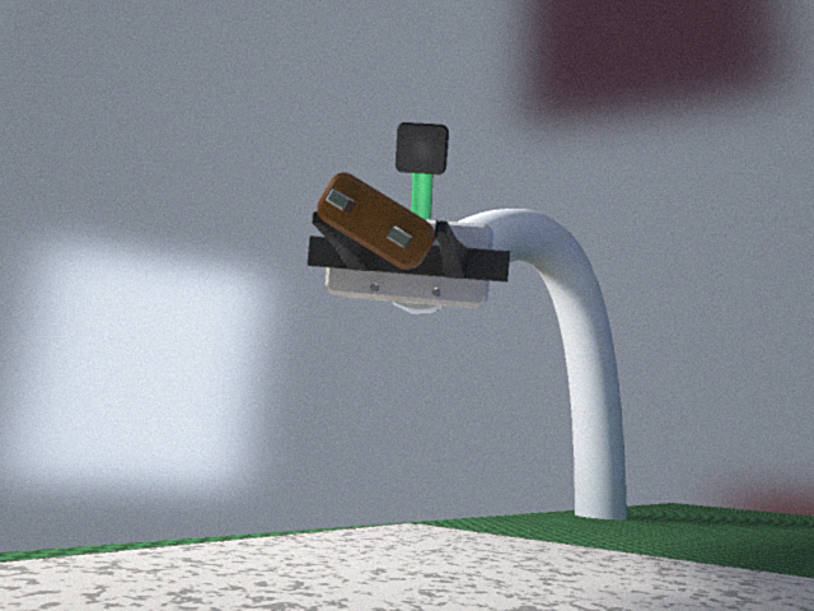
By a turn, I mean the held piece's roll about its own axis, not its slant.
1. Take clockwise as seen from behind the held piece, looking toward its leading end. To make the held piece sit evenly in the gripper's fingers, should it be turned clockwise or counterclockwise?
clockwise
